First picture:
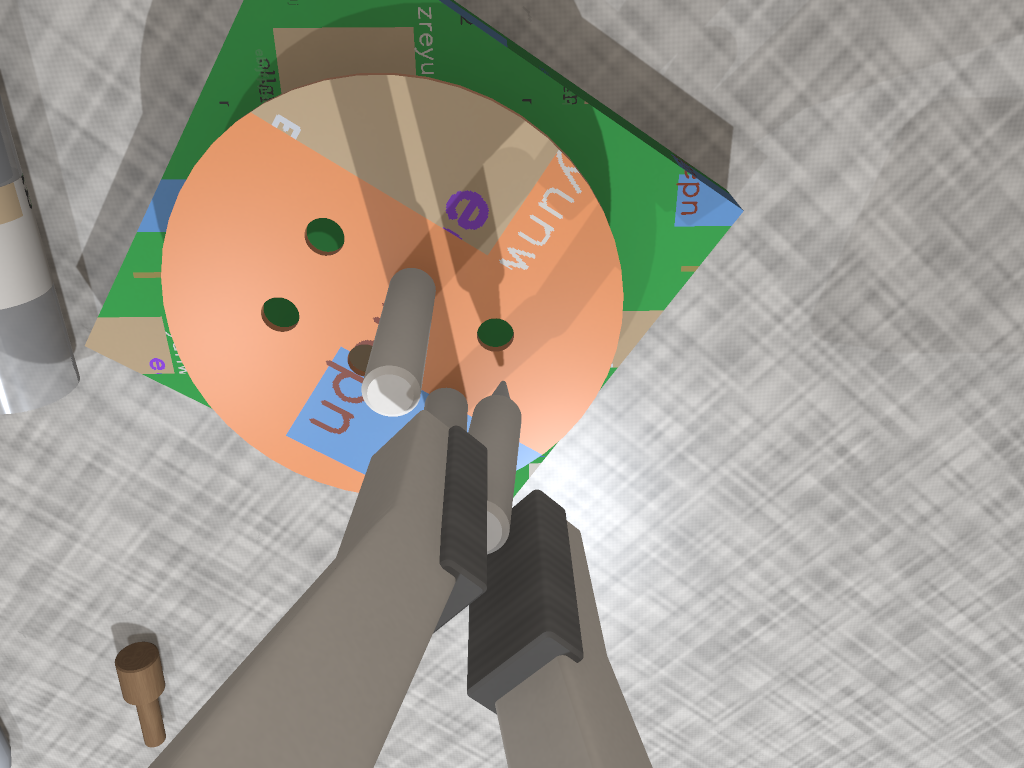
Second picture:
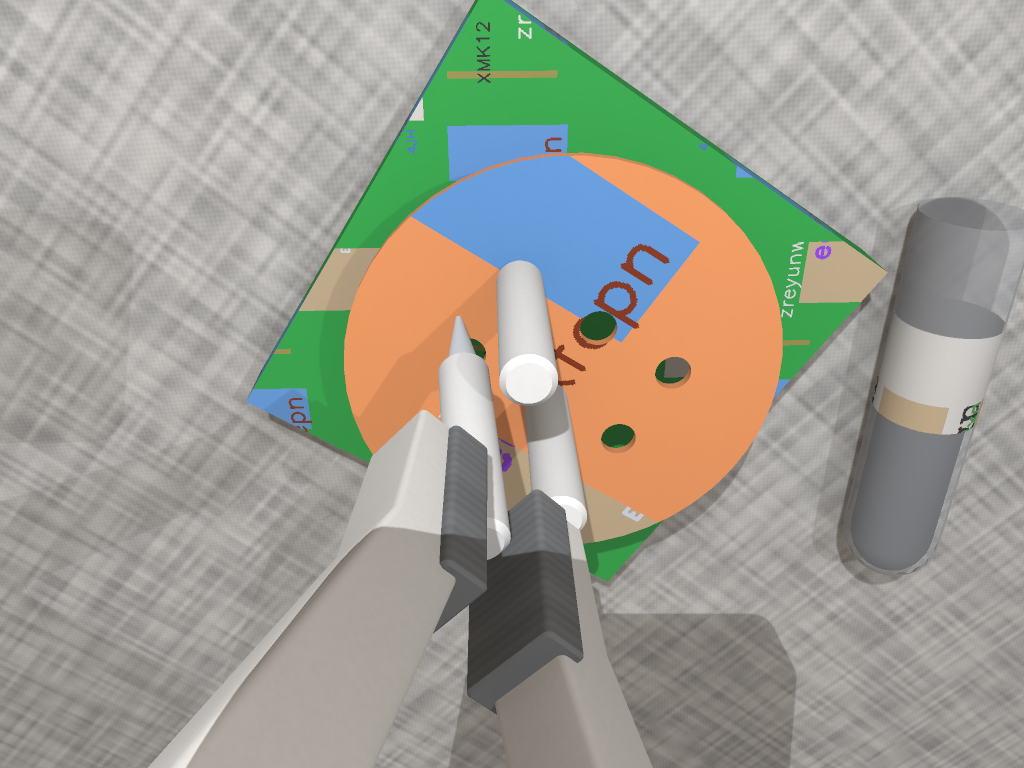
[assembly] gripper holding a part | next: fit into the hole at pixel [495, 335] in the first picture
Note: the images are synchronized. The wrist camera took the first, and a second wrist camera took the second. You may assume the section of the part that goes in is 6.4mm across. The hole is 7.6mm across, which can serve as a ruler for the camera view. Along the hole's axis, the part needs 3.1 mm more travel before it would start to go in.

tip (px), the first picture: (503, 383)
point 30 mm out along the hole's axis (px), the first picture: (495, 411)
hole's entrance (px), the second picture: (467, 354)
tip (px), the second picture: (458, 318)
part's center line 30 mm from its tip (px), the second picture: (467, 415)
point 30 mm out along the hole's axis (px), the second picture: (464, 431)
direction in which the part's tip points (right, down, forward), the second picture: [-0.10, -0.61, 0.79]
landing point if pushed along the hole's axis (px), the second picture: (459, 312)
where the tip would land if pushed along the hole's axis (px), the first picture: (503, 376)

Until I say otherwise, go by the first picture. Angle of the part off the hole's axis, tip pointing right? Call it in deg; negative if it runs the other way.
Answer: 4.1

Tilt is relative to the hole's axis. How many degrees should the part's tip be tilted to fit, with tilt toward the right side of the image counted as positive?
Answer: -4.1°

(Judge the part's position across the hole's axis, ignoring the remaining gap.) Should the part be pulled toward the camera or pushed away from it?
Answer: pulled

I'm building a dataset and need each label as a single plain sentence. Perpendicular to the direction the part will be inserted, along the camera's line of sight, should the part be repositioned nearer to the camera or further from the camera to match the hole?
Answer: It should be repositioned nearer to the camera.

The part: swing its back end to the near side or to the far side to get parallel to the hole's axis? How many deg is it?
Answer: far side, 8.7°

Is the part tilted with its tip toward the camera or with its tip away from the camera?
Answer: It's tilted 8.7° with its tip away from the camera.

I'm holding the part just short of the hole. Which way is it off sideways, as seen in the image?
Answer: Right.

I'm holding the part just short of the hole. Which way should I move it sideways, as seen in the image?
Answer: Left.

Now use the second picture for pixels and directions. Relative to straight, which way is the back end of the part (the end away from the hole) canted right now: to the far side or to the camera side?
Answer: Far side

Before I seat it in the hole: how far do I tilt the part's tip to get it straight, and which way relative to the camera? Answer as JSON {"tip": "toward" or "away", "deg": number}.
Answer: {"tip": "away", "deg": 8.4}

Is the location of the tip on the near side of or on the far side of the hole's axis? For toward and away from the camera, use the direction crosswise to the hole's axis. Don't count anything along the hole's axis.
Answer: near side

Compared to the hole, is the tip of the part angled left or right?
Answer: Left.

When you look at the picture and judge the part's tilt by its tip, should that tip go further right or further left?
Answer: The tip should go further right.
